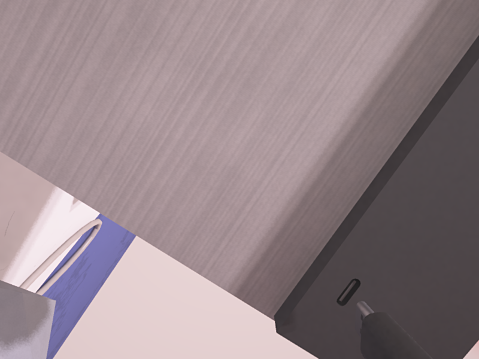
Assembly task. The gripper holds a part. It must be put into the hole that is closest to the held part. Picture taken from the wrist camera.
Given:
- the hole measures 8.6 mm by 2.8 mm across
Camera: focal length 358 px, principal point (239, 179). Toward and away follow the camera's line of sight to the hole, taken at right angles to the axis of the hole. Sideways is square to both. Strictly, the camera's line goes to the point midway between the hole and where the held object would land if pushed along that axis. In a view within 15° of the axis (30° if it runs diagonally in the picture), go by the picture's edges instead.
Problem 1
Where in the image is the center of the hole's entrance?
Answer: (348, 292)
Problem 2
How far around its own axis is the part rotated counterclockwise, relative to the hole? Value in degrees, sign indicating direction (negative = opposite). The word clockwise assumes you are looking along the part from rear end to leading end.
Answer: 34
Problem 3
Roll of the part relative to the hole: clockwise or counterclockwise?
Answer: counterclockwise
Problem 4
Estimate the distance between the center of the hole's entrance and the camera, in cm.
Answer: 10.1 cm
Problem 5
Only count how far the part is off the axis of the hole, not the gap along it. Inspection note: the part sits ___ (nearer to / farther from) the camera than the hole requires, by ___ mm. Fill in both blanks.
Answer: Farther from, 2.8 mm
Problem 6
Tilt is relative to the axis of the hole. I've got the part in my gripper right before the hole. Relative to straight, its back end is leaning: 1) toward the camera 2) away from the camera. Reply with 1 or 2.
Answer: 2
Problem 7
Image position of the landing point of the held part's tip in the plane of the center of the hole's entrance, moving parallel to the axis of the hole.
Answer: (351, 302)
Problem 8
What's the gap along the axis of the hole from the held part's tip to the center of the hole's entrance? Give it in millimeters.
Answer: 6.8 mm
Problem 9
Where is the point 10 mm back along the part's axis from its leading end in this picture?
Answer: (382, 342)
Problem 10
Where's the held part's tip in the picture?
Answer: (359, 316)
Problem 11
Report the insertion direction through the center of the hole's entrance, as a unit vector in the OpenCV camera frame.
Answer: [0.02, -0.16, 0.99]
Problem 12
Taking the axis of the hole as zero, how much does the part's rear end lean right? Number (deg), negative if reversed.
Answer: 7
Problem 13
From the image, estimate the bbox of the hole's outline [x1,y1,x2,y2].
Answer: [336, 278, 360, 305]
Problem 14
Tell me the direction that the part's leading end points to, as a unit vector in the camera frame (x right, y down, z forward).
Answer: [-0.15, -0.19, 0.97]
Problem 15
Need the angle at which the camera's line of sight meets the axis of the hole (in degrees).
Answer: 30°
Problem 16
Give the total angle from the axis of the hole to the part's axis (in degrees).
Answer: 10°
